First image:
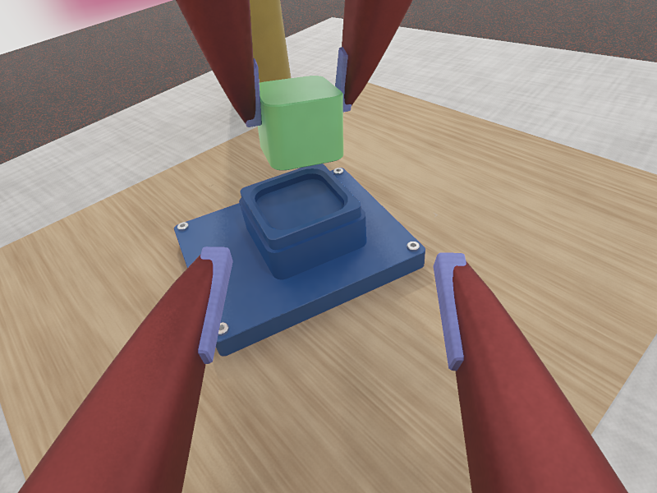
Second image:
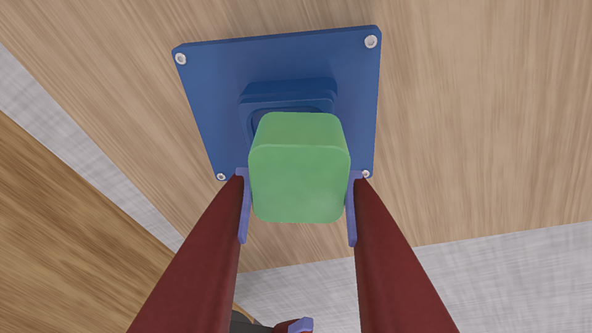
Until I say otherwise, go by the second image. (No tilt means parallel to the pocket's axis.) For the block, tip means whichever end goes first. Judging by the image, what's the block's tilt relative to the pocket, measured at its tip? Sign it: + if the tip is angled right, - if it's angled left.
-4°

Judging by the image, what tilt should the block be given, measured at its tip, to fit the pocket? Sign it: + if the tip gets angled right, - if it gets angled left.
4°

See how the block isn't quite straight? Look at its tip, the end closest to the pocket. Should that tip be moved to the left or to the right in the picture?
Right

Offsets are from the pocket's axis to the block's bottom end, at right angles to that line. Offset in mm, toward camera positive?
11.1 mm

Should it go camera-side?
No.

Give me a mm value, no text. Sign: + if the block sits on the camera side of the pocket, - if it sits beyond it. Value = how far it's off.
11.1

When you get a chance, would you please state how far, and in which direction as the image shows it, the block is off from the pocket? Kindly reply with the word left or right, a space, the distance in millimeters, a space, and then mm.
right 5.6 mm

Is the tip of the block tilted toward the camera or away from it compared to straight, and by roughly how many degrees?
Away from the camera, 5°

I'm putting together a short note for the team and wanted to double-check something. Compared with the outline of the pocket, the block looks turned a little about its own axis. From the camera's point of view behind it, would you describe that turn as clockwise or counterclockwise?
Clockwise

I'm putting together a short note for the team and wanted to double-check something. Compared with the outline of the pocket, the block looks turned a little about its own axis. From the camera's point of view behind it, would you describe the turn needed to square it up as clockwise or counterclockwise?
Counterclockwise
